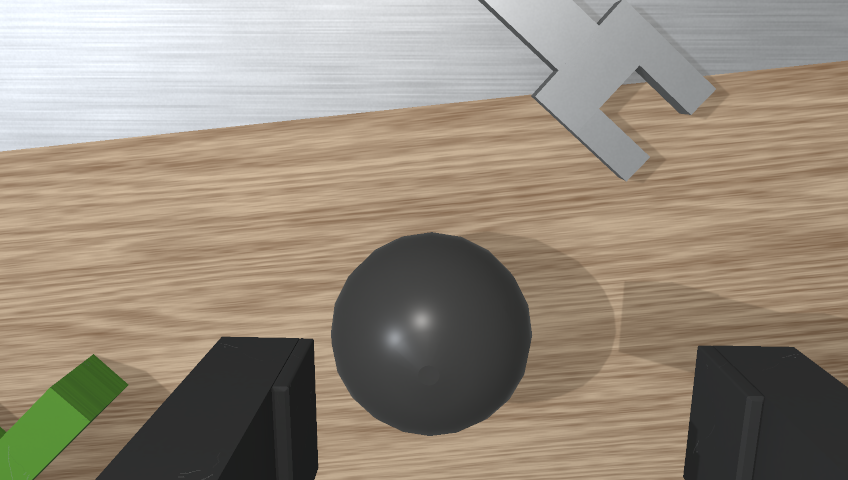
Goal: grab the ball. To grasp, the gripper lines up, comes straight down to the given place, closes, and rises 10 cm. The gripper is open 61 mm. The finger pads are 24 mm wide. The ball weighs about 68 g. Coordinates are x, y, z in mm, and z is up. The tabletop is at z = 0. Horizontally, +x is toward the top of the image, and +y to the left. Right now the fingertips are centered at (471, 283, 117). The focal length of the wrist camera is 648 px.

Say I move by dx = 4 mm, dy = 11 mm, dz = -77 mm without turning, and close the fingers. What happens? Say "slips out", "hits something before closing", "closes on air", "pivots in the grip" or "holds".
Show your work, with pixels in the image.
Open fingertips: (330, 260) and (548, 263)
Their height above the table: 40 mm
Way in: clear.
The fingers overlap it by 16 mm from their tips.
They meet a corner or a slope.
That's too steep for friction to hold.
Answer: slips out
